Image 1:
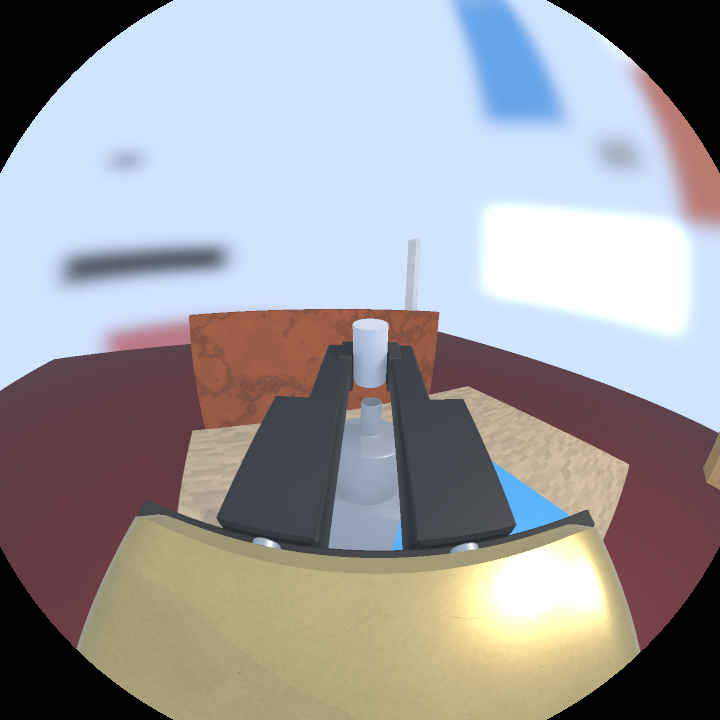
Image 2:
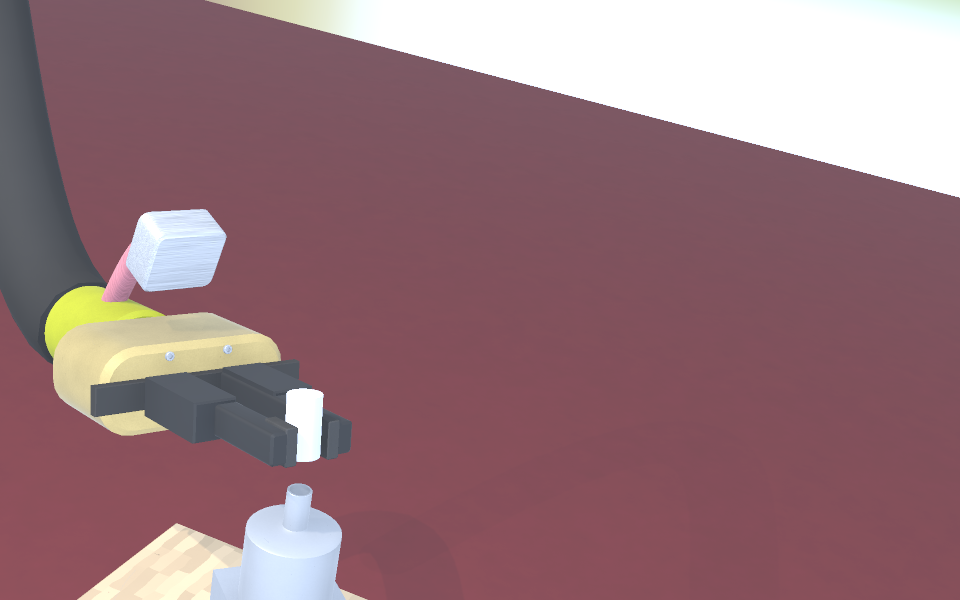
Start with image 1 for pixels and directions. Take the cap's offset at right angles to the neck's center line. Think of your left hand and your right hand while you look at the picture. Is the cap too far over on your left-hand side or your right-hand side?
It's too far over on the left-hand side.

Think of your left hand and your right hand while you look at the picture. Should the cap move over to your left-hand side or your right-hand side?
It should move over to the right-hand side.

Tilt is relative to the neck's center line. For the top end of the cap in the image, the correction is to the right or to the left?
right

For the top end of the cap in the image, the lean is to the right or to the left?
left

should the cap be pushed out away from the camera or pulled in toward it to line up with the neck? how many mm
pushed out away from the camera, 5 mm

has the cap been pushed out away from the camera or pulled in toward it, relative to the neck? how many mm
pulled in toward the camera, 5 mm

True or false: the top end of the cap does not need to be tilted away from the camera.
False

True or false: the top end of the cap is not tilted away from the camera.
True

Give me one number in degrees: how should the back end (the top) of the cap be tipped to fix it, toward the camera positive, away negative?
-12°
